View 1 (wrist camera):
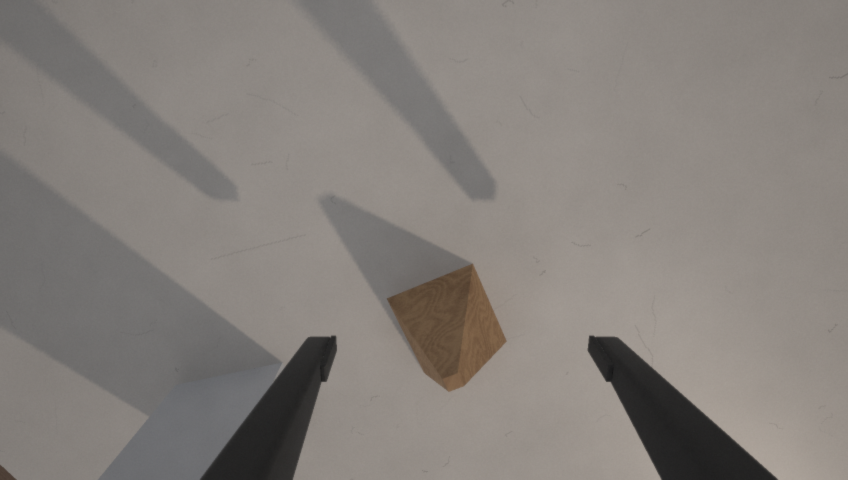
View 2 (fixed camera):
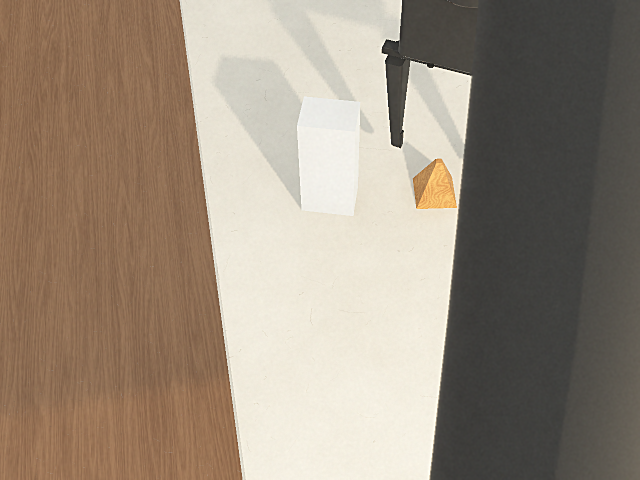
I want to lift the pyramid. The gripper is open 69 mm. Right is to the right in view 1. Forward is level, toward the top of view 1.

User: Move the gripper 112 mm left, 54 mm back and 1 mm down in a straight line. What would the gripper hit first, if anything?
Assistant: The tall plastic block
